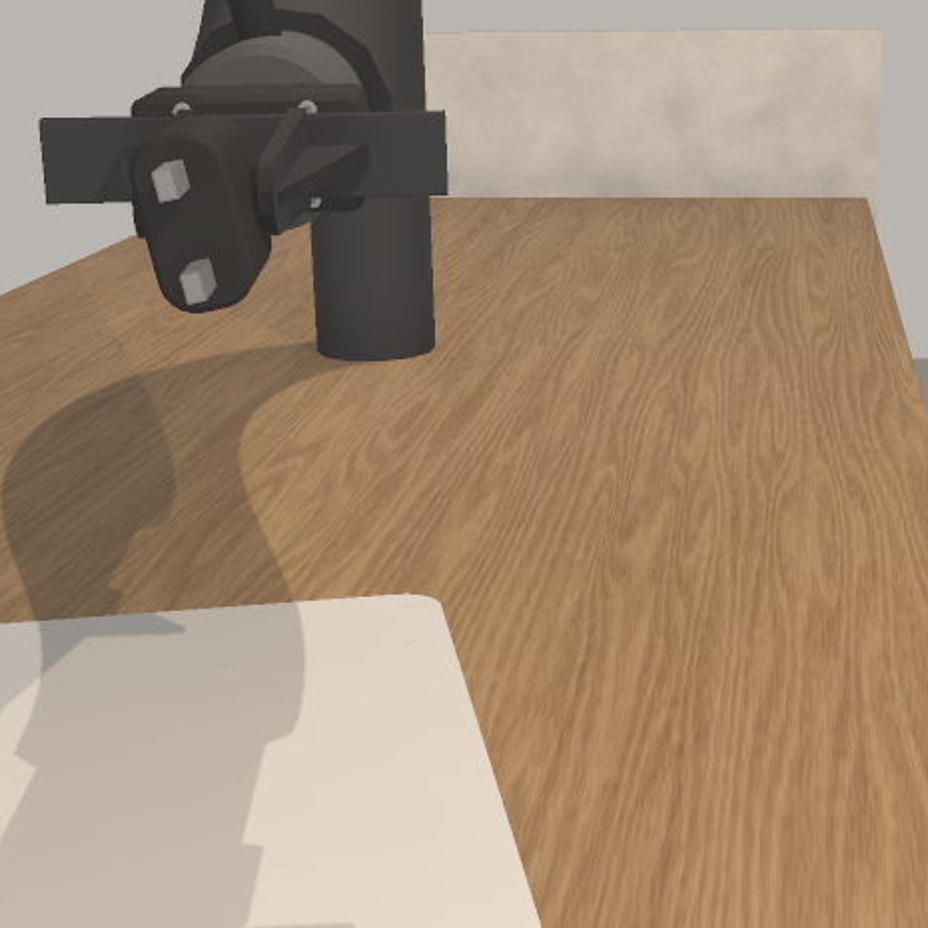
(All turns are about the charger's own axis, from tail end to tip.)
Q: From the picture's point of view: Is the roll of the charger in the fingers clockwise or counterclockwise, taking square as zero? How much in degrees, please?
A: 11° counterclockwise

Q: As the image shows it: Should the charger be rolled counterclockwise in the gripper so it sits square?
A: no

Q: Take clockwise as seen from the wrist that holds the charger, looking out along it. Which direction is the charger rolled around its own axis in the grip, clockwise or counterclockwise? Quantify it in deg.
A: 11° clockwise
